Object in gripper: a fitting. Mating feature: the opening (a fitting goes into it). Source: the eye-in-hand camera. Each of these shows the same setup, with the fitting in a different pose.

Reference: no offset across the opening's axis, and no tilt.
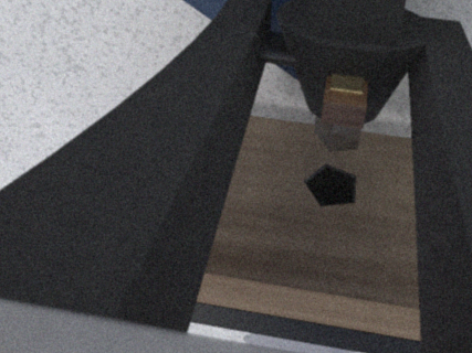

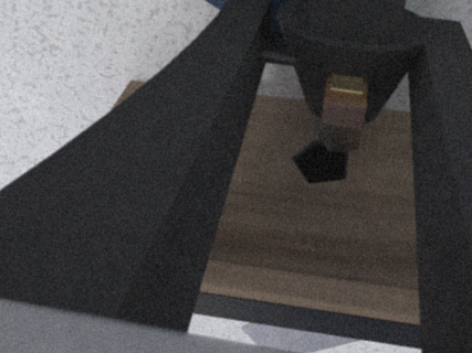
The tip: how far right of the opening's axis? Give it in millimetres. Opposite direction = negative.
2
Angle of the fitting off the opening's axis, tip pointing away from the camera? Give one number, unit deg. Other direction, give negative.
-1
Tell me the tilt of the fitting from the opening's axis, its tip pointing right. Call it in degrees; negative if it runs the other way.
-2
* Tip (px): [338, 136]
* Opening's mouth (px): [322, 161]
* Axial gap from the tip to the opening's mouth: 3 mm

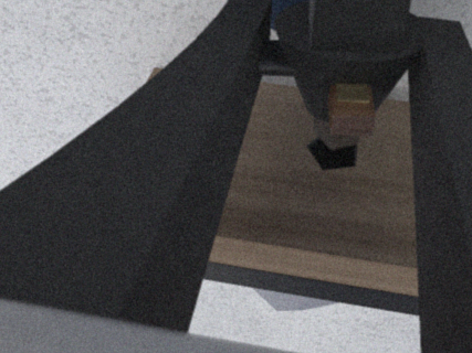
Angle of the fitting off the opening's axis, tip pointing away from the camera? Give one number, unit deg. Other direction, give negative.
1
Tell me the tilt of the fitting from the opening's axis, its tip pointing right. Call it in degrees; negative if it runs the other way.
0
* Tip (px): [337, 132]
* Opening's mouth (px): [334, 149]
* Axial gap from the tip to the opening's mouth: 7 mm

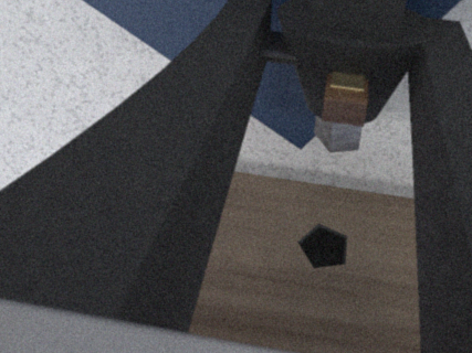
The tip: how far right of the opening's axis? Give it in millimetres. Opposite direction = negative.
0
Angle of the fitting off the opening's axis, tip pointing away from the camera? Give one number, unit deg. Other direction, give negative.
0
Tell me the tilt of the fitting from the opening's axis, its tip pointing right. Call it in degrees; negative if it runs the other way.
0
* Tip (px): [338, 137]
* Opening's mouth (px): [324, 246]
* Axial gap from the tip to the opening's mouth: 27 mm

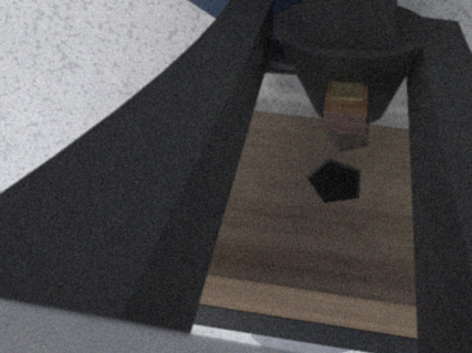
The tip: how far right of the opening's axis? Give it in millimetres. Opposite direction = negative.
1
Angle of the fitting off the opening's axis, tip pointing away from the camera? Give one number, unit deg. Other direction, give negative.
4
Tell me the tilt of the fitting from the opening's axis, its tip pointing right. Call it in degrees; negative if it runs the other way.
4
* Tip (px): [348, 134]
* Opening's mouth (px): [335, 180]
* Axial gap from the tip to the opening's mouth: 8 mm
